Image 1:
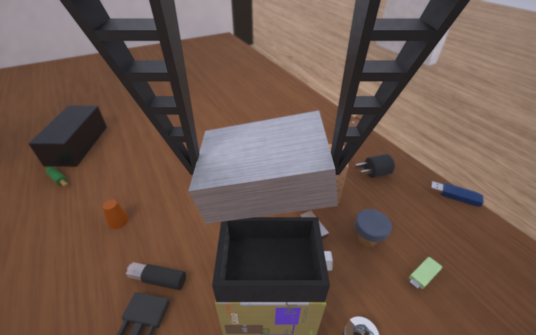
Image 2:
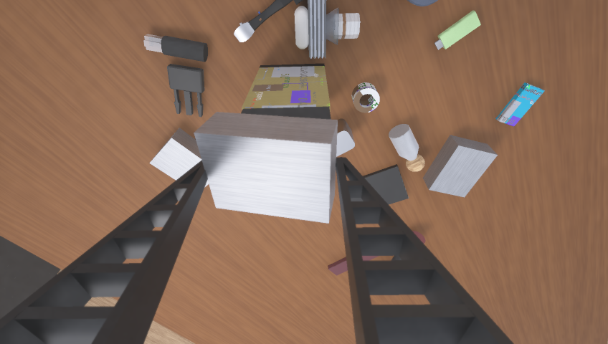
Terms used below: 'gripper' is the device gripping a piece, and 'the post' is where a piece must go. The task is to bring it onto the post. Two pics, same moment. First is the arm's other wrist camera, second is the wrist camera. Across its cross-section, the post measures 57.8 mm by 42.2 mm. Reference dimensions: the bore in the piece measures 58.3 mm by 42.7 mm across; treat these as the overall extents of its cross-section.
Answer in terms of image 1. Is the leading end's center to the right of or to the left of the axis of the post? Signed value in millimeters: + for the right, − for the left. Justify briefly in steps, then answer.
Leading end at (269, 181), post at (270, 247)
Gap along the axis ≈ 33.4 mm
Pushed straight on, it lands at (268, 221)
Its miss has a component of 2.1 px to the left
Scale that way ≈ 1.76 px/mm
Offset = 2.1 / 1.76 = 1.2 mm
=> -1.2

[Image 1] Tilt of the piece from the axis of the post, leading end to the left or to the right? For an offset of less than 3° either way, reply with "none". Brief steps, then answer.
Leading end at (269, 181)
20 mm back along its center line: (261, 150)
If it were straight, that would be at (269, 150)
The difference has a component of 8.7 px to the left
At about 2.13 px/mm, that's 8.7 / 2.13 = 4.1 mm
Its back end leans asin(4.1 / 20) = 12° that way, so its leading end points to the right
=> right

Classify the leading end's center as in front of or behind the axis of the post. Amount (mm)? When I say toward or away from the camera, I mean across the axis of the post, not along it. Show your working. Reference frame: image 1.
Image 1: leading end at (269, 181), post at (270, 247)
Image 2: leading end at (278, 155), post at (286, 149)
Let g be the gap along the axis, d the offset away from image 1's camera, and s the offset to the right in image 1
s ≈ -1.2 mm
In image 1 it looks 33.0 mm out along the axis: 0.55 g + 0.84 d + 0.01 s = 33.0
In image 2 it looks 3.4 mm out along the axis: 0.54 g - 0.84 d - 0.12 s = 3.4
Solving: g = 33.3 mm, d = 17.5 mm
=> 17.5 mm behind

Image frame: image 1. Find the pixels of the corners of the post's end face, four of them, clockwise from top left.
(221, 217), (318, 217), (330, 285), (212, 285)

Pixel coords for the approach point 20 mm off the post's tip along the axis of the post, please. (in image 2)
(284, 167)

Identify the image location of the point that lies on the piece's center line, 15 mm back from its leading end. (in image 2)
(269, 171)

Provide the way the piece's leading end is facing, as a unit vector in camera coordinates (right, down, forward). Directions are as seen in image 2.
[0.22, -0.58, 0.78]

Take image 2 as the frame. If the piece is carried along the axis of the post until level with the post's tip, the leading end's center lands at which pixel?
(283, 125)

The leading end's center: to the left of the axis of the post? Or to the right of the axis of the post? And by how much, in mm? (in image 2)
4.0 mm left
